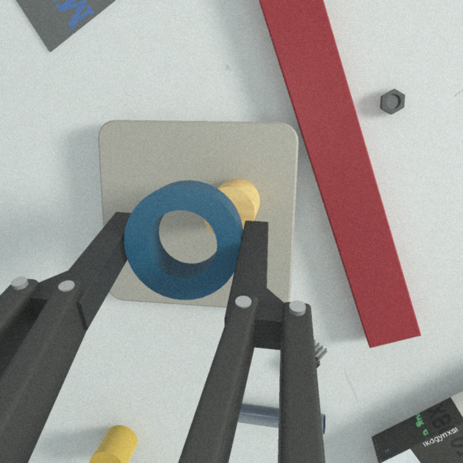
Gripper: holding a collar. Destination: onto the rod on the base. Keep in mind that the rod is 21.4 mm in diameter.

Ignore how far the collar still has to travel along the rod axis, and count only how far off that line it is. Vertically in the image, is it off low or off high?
Low
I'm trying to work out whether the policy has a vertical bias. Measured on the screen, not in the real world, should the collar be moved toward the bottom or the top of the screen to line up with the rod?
Top
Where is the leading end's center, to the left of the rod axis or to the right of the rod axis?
left
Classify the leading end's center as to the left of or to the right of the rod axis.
left
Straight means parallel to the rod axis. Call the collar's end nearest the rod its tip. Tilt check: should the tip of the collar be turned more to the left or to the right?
right
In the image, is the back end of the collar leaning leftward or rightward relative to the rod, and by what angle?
Rightward, 4°
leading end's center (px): (190, 233)
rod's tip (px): (228, 213)
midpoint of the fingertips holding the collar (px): (191, 229)
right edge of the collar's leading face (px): (243, 234)
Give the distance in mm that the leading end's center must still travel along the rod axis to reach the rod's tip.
Hard to tell from nearly end-on: probably 1 to 19 mm. A look from the side would settle it.
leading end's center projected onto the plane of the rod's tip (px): (194, 228)
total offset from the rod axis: 15.6 mm
